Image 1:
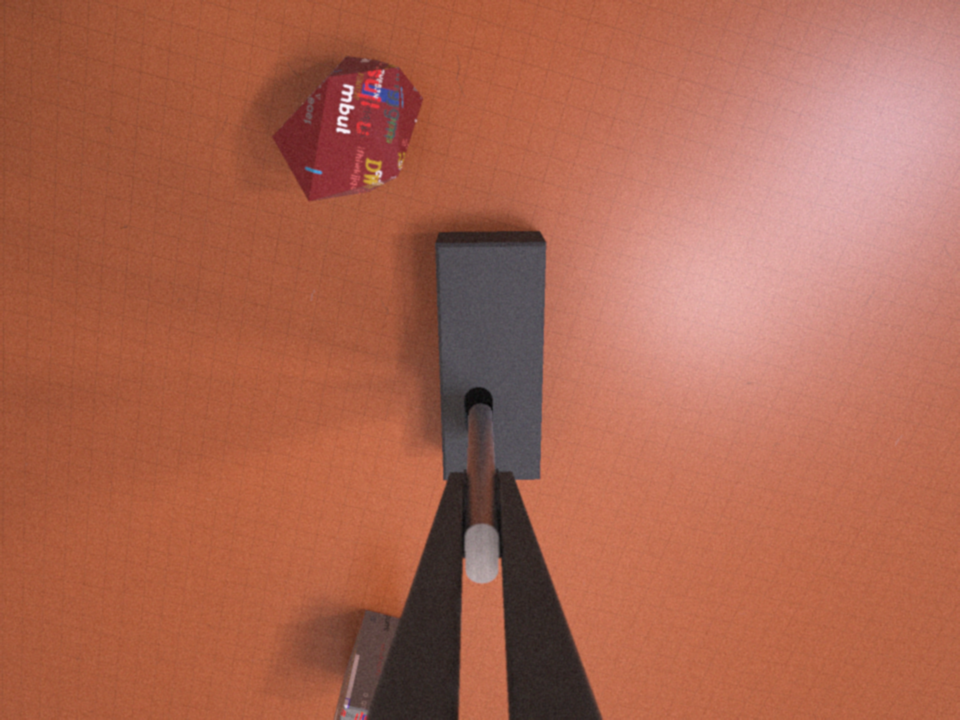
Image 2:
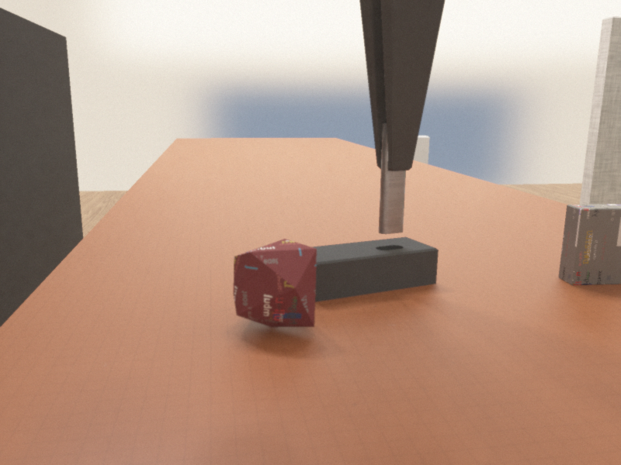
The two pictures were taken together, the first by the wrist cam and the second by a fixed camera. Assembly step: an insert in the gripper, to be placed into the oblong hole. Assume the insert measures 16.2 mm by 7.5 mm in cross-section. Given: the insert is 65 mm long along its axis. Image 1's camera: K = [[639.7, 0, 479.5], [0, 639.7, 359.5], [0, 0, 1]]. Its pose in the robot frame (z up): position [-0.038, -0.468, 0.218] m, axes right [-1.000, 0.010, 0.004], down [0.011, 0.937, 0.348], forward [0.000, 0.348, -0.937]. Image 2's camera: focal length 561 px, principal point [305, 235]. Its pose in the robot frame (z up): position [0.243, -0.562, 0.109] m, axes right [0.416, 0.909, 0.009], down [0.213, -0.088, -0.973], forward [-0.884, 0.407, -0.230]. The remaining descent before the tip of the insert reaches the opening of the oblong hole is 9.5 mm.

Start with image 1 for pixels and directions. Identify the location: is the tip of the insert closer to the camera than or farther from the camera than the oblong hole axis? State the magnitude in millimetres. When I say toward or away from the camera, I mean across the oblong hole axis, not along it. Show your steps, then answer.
Image 1: leading end at [480, 426], oblong hole at [478, 412]
Image 2: leading end at [390, 232], oblong hole at [389, 247]
Let g be the gap along the axis, d the offset away from image 1's camera, and s the offset to the right in image 1
s ≈ 0.6 mm
In image 1 it looks 4.7 mm out along the axis: 0.42 g + 0.91 d = 4.7
In image 2 it looks 9.5 mm out along the axis: 0.97 g + 0.14 d + 0.21 s = 9.5
Solving: g = 9.6 mm, d = 0.8 mm
Answer: farther, 0.8 mm

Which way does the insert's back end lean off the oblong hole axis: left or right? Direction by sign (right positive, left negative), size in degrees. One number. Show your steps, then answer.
Leading end at [480, 426]
50 mm back along its center line: [481, 516]
If it were straight, that would be at [481, 516]
The difference has a component of 0.1 px left
At about 4.02 px/mm, that's 0.1 / 4.02 = 0.0 mm
Its back end leans asin(0.0 / 50) = 0° that way
Answer: 0
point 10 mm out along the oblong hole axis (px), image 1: [478, 425]
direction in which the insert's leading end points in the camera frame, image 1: [0.00, -0.35, 0.94]
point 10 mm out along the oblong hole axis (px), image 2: [390, 231]
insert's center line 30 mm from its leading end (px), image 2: [392, 183]
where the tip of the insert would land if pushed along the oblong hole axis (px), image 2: [390, 247]
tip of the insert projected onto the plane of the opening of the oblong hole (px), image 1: [480, 413]

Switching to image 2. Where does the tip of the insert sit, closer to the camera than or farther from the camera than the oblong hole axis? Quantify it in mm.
farther, 0.9 mm

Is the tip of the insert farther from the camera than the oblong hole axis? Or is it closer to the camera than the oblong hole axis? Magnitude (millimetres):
farther, 0.9 mm
